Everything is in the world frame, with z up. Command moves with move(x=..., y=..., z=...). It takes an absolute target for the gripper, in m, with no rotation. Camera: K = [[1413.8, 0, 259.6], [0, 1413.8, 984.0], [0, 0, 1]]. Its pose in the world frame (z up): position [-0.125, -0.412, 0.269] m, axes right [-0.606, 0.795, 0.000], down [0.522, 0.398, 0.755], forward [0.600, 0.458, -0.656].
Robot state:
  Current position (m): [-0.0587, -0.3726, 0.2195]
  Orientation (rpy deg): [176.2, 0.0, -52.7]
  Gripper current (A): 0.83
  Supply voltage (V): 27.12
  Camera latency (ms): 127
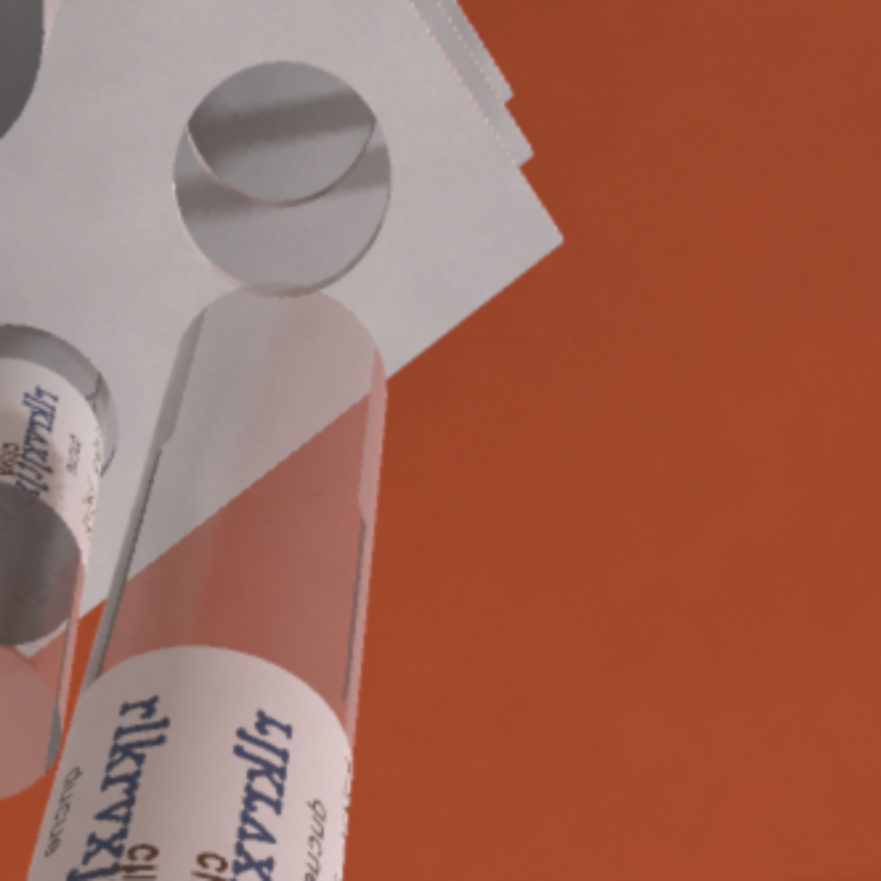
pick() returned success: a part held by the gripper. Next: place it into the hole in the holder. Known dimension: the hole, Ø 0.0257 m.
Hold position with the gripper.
move(x=-0.0587, y=-0.3726, z=0.2195)
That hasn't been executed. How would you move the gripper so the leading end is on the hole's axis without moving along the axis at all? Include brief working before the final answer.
Now at [-0.0587, -0.3726, 0.2195]
Move by [-0.0052, -0.0032, 0.0000]
x: -0.0587 - 0.0052 = -0.0639
y: -0.3726 - 0.0032 = -0.3758
z: 0.2195 + 0.0000 = 0.2195
So: move(x=-0.0639, y=-0.3758, z=0.2195)
